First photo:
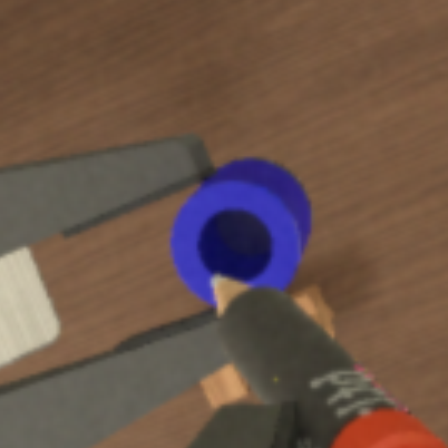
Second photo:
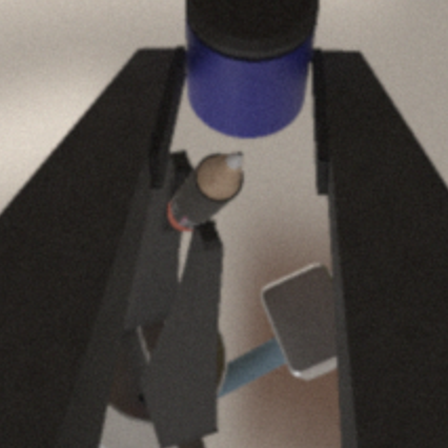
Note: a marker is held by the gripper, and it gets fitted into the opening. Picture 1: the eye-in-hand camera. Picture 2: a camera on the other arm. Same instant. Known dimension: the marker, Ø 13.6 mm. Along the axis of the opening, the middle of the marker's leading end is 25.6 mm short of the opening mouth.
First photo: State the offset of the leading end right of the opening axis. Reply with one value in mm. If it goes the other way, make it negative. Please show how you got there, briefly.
Leading end at x=215, y=279, opening at x=235, y=246
Gap along the axis ≈ 25.6 mm
Pushed straight in, it lands at x=235, y=247
Its miss has a component of 0.1 px right
Scale that way ≈ 5.14 px/mm
Offset = 0.1 / 5.14 = 0.0 mm
Answer: 0.0

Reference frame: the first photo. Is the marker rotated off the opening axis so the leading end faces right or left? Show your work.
Leading end at x=215, y=279
50 mm back along its center line: x=295, y=367
If it were straight, that would be at x=164, y=363
The difference has a component of 127.9 px right
At about 6.96 px/mm, that's 127.9 / 6.96 = 18.4 mm
Its back end leans asin(18.4 / 50) = 22° that way, so its leading end points left
Answer: Left

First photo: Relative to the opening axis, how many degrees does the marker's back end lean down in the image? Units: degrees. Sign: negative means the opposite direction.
1

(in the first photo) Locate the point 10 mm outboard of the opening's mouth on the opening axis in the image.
x=228, y=258

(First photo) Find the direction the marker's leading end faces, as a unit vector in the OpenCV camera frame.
[-0.27, -0.38, 0.89]

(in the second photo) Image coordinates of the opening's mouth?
x=245, y=90

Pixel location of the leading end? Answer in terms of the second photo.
x=240, y=154

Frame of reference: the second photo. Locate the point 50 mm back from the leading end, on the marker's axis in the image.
x=207, y=189

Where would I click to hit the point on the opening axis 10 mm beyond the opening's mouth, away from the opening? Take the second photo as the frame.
x=244, y=116

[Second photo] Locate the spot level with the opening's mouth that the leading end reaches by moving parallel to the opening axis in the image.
x=245, y=90
